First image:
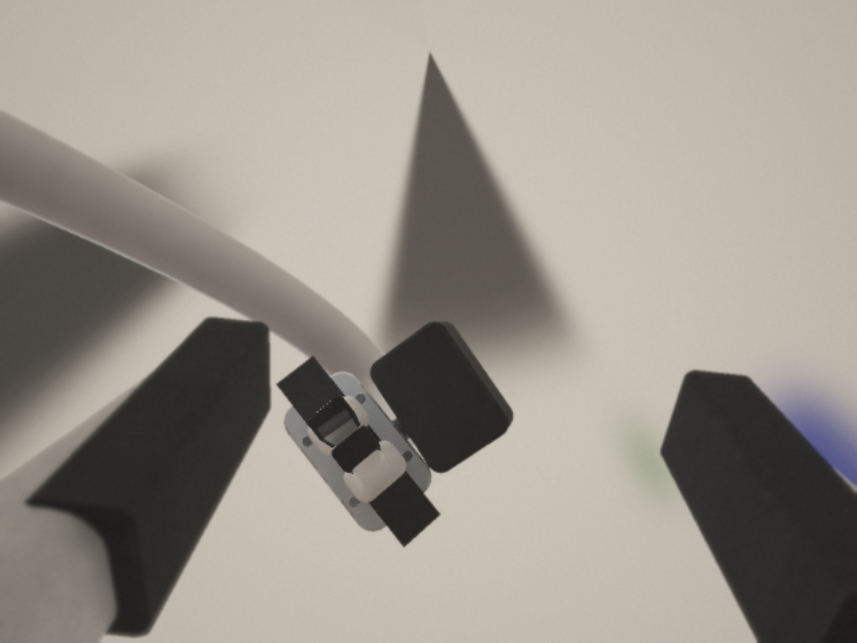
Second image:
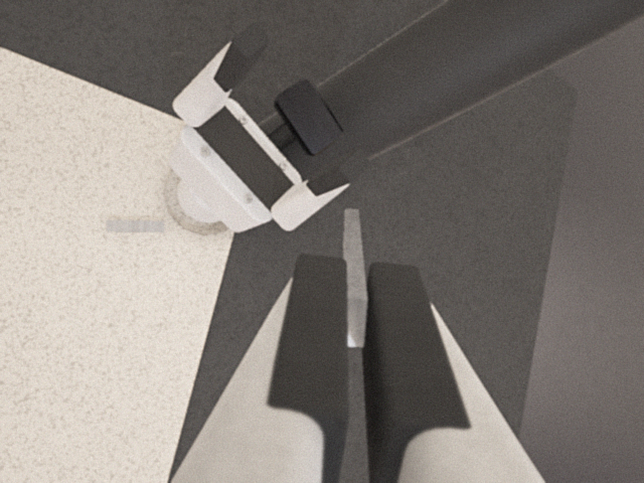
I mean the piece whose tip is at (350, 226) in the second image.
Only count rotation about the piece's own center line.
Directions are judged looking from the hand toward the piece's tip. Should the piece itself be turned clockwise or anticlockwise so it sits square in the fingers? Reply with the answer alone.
clockwise
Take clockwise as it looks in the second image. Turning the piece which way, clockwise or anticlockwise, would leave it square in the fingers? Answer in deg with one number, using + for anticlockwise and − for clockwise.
-4.4
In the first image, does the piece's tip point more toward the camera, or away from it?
toward
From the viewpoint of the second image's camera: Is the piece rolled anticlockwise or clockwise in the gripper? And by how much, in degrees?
4.4° anticlockwise
